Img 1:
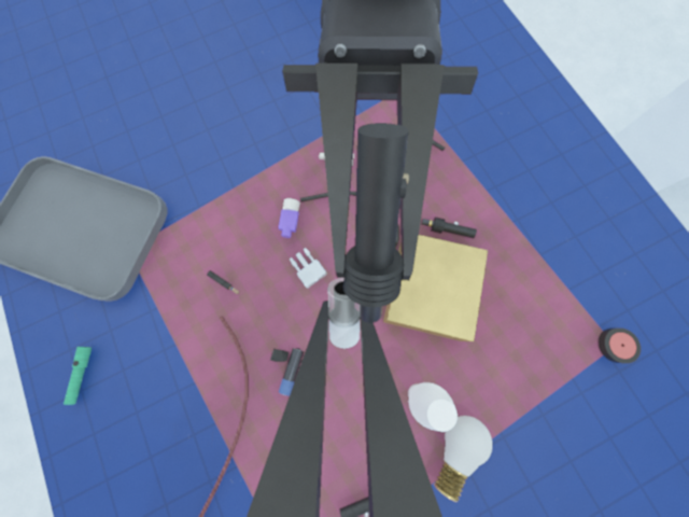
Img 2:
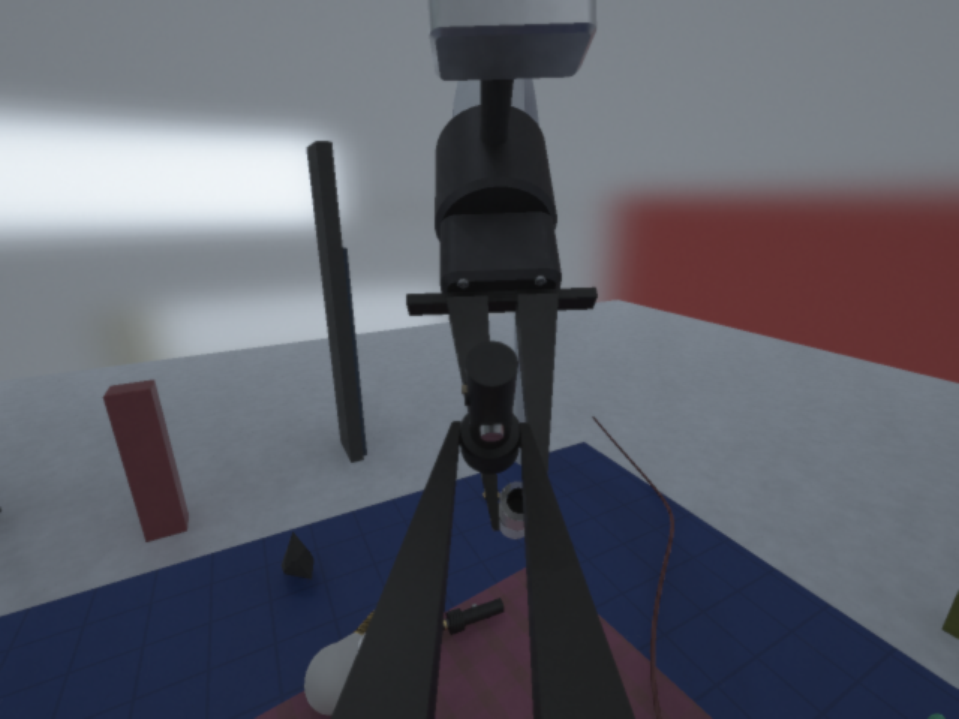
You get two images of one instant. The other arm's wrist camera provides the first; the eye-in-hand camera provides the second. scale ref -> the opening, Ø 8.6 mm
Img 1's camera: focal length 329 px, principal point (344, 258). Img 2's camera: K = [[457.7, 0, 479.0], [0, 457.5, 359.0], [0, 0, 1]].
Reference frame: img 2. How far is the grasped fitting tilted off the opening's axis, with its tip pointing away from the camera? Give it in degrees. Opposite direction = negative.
0
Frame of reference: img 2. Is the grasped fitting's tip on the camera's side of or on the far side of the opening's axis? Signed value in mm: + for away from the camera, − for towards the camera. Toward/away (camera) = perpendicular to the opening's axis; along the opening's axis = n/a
12.6
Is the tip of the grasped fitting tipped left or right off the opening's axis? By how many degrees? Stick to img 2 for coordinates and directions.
0°
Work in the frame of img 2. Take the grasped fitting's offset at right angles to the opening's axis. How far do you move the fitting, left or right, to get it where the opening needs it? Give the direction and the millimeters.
11.7 mm right
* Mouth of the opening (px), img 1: (344, 288)
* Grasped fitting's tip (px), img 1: (370, 314)
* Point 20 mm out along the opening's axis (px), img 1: (344, 247)
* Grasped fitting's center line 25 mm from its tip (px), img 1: (373, 260)
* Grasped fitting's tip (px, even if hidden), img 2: (489, 460)
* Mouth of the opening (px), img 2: (519, 500)
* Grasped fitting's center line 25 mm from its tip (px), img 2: (490, 431)
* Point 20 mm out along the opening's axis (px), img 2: (523, 482)
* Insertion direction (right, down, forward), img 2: [0.01, 0.53, 0.85]
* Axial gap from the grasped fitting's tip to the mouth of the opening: 0.2 mm
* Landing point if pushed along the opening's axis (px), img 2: (489, 460)
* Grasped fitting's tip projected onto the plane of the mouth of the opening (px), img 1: (370, 315)
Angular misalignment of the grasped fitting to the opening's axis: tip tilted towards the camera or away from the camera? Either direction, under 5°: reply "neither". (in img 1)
neither
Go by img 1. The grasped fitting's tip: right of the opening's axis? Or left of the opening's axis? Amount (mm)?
10.1 mm right
